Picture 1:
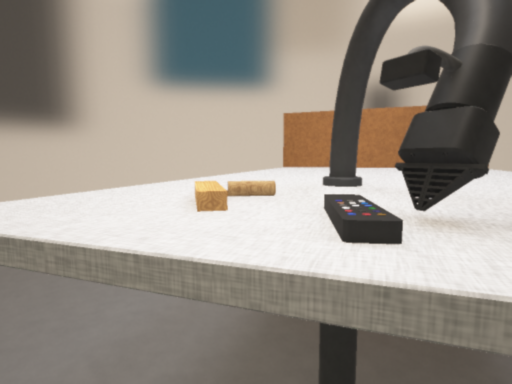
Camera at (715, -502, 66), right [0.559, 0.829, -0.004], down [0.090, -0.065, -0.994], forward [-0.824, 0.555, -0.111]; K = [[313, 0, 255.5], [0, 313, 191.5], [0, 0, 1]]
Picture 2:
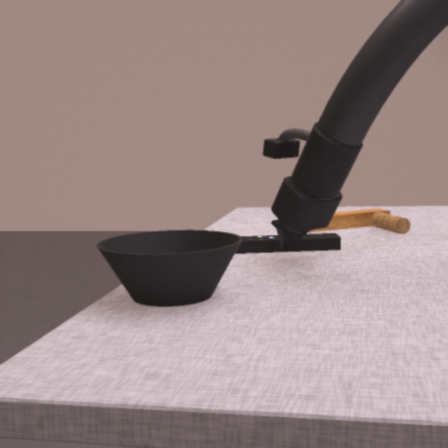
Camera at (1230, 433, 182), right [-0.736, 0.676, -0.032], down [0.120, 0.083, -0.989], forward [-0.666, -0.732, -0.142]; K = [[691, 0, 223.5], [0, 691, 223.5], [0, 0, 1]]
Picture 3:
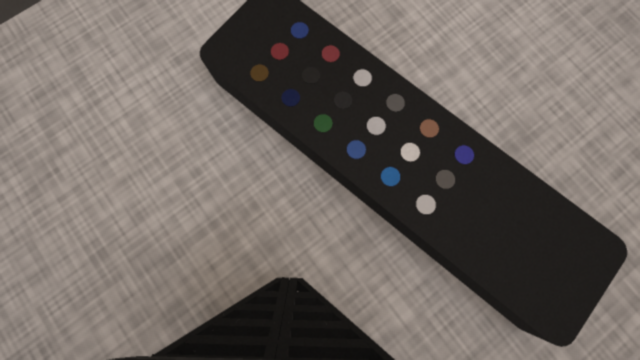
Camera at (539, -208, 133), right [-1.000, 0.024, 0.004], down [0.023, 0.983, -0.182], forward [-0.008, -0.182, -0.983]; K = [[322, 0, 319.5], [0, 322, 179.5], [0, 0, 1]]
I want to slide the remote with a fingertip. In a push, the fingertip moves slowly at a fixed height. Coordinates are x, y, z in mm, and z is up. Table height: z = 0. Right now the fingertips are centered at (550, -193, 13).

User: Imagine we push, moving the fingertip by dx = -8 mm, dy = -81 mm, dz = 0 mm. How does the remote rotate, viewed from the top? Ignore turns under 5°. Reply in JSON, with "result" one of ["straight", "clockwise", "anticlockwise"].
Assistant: {"result": "clockwise"}

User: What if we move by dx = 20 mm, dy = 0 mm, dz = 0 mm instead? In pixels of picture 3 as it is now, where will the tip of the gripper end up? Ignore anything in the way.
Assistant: (233, 283)
